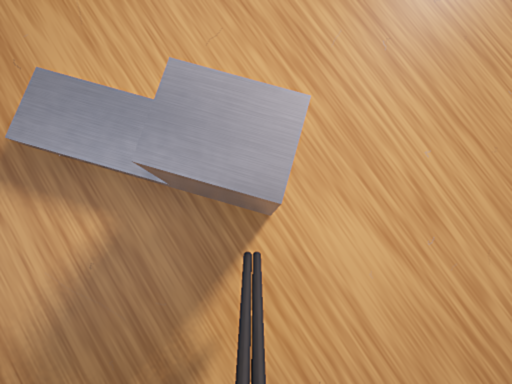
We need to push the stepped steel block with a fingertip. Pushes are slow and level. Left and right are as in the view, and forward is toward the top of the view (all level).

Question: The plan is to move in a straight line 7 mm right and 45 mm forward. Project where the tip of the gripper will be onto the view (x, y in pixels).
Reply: [270, 159]

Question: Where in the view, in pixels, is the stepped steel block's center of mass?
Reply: [193, 144]

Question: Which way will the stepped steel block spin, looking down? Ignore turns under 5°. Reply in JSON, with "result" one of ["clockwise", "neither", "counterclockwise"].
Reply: {"result": "counterclockwise"}

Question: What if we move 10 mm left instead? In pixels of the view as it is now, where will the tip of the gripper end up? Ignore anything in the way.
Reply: [225, 272]
